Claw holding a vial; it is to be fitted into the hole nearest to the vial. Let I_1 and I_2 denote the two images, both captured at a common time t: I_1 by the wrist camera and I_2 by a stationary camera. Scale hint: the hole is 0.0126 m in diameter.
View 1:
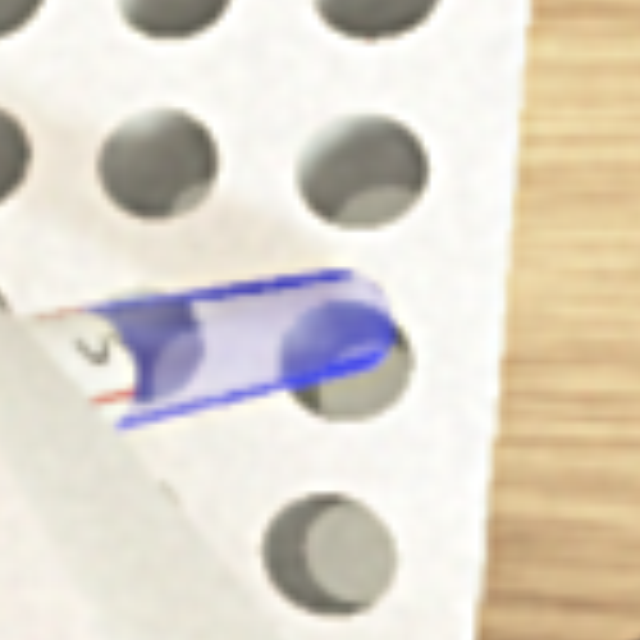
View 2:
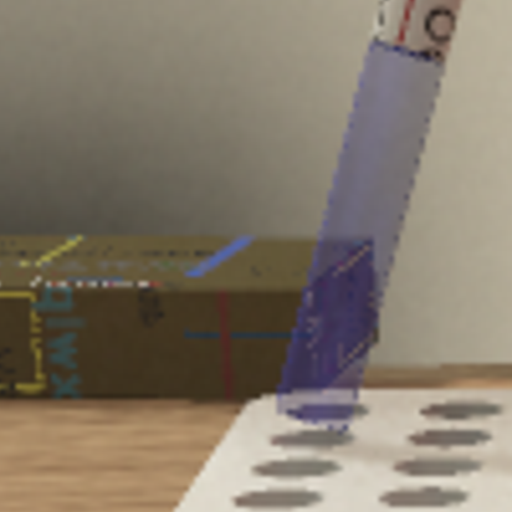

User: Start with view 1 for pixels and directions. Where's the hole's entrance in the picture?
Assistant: [344, 361]

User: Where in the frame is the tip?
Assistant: [342, 321]

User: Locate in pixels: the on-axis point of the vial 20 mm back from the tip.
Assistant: [253, 338]

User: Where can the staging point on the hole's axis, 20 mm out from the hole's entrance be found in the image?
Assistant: [327, 343]

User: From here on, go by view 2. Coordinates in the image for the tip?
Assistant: [310, 422]

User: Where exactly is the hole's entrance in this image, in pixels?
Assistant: [313, 439]

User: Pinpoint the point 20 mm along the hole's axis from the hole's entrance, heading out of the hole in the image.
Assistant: [304, 298]

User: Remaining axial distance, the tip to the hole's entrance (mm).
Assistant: 3.1 mm

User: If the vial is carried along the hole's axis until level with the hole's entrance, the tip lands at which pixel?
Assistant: [311, 444]

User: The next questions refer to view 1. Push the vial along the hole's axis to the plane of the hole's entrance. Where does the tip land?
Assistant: [345, 324]

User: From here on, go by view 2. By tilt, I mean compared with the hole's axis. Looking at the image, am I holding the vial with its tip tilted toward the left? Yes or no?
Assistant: Yes

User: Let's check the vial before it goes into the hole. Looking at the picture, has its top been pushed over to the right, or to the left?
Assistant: Right

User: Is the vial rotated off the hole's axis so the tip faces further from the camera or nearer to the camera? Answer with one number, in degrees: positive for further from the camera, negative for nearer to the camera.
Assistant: -10

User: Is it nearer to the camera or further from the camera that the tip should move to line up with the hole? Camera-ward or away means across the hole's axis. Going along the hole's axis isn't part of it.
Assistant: Further

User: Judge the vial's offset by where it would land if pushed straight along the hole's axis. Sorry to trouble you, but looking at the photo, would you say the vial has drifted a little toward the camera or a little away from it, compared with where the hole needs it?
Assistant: toward

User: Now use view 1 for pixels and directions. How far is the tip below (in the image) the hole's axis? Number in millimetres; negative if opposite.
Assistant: -3.8

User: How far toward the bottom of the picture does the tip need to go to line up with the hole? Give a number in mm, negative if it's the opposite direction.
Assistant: 3.8
